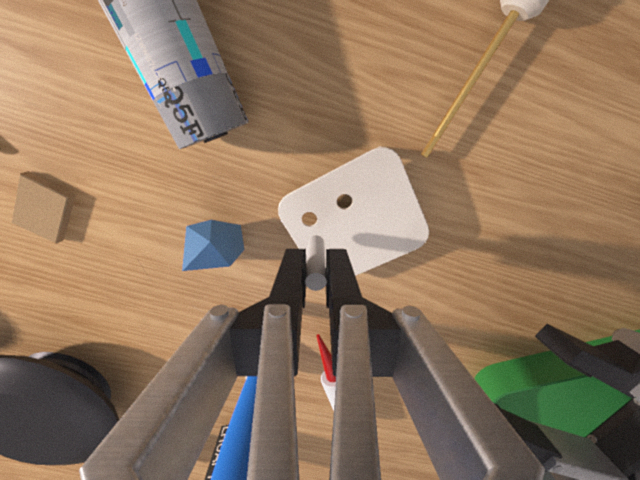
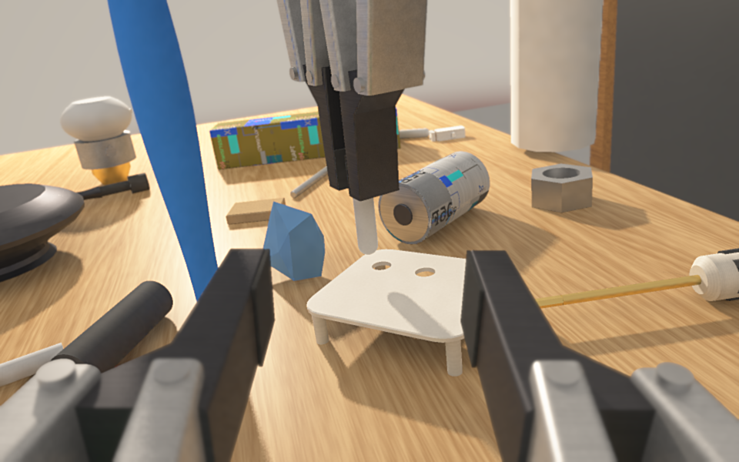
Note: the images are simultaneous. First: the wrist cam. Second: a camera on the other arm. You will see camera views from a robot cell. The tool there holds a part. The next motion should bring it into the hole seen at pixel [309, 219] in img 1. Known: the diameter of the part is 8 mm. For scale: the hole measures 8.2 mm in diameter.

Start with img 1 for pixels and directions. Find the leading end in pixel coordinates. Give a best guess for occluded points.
(316, 239)

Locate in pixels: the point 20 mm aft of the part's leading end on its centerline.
(316, 259)

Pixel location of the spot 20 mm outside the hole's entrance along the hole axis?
(307, 235)

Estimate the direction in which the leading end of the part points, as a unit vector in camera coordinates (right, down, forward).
[-0.01, -0.43, 0.90]

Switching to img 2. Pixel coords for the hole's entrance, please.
(381, 265)

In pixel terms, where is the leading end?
(369, 253)

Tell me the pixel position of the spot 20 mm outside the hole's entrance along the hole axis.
(376, 220)

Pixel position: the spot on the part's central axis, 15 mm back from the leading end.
(365, 218)

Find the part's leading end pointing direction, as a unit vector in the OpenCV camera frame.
[0.09, 0.92, 0.39]

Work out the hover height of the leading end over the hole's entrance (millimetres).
9.1

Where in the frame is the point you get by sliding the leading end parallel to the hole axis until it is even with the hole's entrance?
(371, 274)

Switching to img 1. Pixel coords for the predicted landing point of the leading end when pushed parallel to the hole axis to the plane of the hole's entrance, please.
(316, 232)

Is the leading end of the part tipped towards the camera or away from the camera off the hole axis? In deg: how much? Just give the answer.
0.4 degrees away

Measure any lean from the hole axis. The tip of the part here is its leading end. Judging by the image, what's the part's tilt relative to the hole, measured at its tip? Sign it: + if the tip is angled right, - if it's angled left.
-1.6°

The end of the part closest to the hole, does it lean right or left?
It leans left.

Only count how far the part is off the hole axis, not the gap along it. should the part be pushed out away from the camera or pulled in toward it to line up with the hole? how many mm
pulled in toward the camera, 6.8 mm

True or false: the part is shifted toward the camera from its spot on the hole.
False
